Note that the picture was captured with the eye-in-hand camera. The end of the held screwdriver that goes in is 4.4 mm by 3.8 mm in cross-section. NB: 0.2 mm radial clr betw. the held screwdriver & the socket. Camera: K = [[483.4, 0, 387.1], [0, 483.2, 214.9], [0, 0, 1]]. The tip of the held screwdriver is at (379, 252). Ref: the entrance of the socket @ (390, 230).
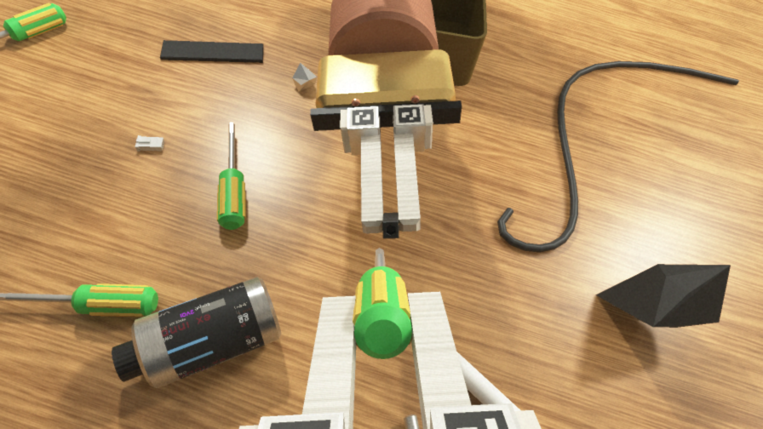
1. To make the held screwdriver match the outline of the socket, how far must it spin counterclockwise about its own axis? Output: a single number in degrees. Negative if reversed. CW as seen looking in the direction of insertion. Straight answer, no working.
3
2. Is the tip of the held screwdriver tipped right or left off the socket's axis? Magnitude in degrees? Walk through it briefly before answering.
Tip at (379, 252)
50 mm back along its center line: (381, 289)
If it were straight, that would be at (374, 287)
The difference has a component of 6.3 px right
At about 2.8 px/mm, that's 6.3 / 2.8 = 2.2 mm
Its rear end leans asin(2.2 / 50) = 3° that way, so its tip points left
Final answer: 3° left
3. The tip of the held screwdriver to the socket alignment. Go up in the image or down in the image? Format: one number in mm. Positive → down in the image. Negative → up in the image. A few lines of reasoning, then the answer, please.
Tip at (379, 252), socket at (390, 230)
Gap along the axis ≈ 2.1 mm
Pushed straight in, it lands at (379, 251)
Its miss has a component of 21.1 px down in the image
Scale that way ≈ 2.11 px/mm
Offset = 21.1 / 2.11 = 10.0 mm
Final answer: -10.0
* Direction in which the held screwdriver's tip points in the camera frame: [-0.03, -0.19, 0.98]
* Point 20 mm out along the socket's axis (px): (390, 240)
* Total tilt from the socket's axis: 3°
